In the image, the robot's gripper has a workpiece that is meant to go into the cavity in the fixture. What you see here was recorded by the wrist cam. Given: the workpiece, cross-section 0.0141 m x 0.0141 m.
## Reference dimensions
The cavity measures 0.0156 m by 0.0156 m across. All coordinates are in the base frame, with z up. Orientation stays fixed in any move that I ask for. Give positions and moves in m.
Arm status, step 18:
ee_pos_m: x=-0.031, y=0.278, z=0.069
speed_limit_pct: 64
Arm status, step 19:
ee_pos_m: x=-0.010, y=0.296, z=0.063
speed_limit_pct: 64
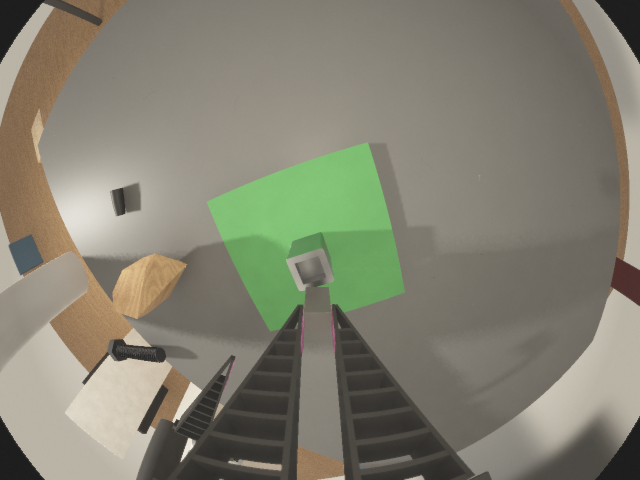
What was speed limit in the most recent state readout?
64%

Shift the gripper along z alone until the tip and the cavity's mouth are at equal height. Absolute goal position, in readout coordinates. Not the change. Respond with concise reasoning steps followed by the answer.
Now at x=-0.010, y=0.296, z=0.063
Move by x=0.000, y=0.000, z=-0.006
x: -0.010 + 0.000 = -0.010
y: 0.296 + 0.000 = 0.296
z: 0.063 - 0.006 = 0.057
Final answer: x=-0.010, y=0.296, z=0.057
